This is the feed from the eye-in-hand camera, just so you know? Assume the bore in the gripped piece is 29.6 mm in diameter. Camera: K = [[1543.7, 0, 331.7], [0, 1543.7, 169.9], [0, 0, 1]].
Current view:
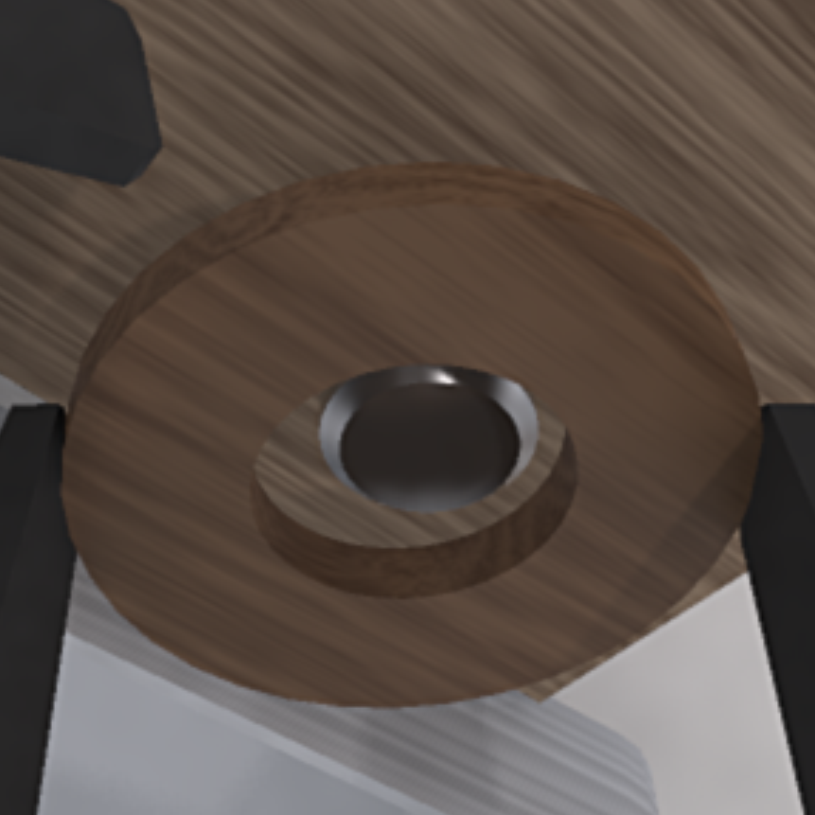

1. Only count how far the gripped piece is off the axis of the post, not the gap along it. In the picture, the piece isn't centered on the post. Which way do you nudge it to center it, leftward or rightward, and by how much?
Rightward, 2 mm

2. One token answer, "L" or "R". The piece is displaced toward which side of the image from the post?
L

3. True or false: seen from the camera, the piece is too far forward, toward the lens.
True

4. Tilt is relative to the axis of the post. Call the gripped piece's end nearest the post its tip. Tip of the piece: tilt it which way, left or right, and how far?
4° to the right
